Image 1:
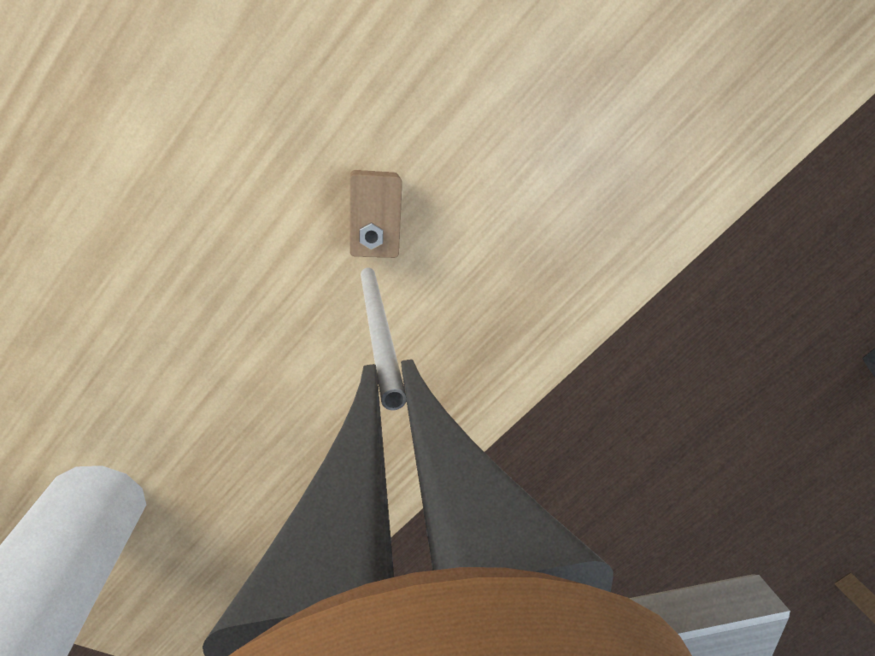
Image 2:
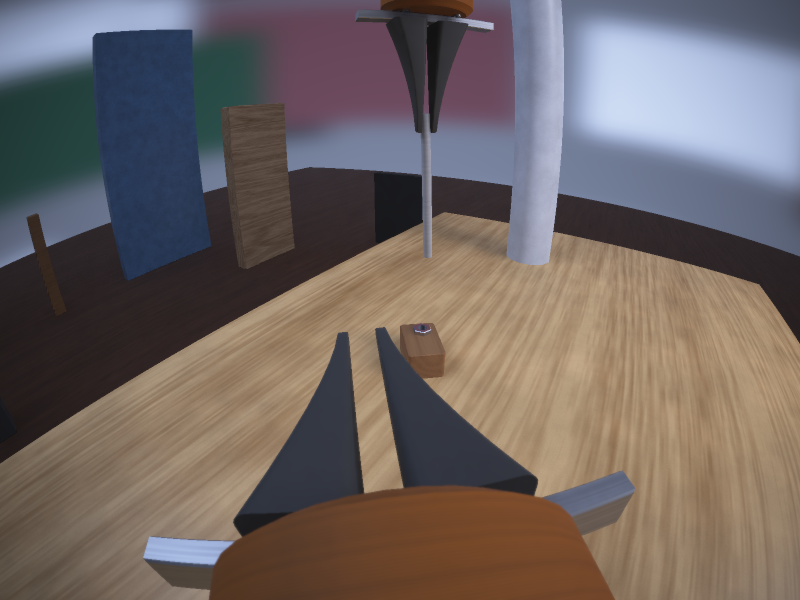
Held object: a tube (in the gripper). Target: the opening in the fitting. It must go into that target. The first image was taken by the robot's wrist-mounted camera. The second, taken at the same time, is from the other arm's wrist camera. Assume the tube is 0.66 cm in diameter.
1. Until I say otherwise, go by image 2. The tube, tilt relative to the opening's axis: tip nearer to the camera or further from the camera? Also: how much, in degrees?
further, 1°
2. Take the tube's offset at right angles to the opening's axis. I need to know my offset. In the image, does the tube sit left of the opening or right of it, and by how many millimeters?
Right of it, 2 mm
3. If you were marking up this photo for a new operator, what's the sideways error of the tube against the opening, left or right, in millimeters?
Right, 2 mm
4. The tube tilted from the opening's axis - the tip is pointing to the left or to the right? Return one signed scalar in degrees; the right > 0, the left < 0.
+2
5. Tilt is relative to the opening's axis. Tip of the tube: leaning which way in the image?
Right
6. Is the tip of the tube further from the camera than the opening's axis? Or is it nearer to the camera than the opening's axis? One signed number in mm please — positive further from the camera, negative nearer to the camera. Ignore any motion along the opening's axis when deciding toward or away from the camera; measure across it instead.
+3
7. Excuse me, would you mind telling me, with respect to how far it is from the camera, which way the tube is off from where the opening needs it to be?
Too far from the camera
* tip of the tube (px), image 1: [368, 274]
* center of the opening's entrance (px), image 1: [371, 236]
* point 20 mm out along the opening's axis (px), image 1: [372, 246]
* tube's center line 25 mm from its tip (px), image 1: [371, 293]
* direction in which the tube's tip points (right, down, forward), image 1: [-0.19, -0.41, 0.89]
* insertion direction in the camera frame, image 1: [-0.15, -0.42, 0.89]
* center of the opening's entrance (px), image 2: [422, 327]
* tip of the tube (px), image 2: [427, 256]
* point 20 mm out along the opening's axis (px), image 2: [423, 305]
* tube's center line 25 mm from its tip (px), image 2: [427, 224]
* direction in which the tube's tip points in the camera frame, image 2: [0.04, 0.88, 0.48]
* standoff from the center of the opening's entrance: 60 mm
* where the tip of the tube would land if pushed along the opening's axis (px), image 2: [425, 325]
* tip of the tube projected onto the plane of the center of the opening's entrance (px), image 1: [365, 241]
